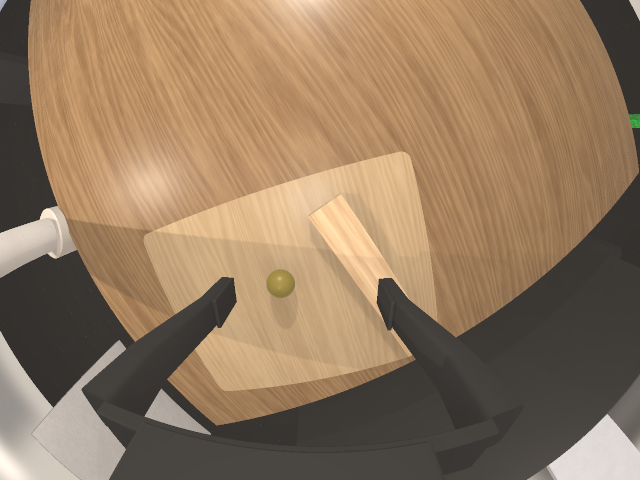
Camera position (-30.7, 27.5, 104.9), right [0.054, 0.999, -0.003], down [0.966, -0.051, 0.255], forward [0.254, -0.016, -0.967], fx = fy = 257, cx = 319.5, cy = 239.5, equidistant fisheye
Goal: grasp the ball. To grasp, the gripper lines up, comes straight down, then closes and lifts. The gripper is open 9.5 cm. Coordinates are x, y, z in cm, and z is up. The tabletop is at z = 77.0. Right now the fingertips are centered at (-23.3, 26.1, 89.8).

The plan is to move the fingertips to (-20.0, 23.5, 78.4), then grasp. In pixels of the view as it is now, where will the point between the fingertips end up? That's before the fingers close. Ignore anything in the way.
(290, 273)

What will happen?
It's held firmly, and lifts cleanly.
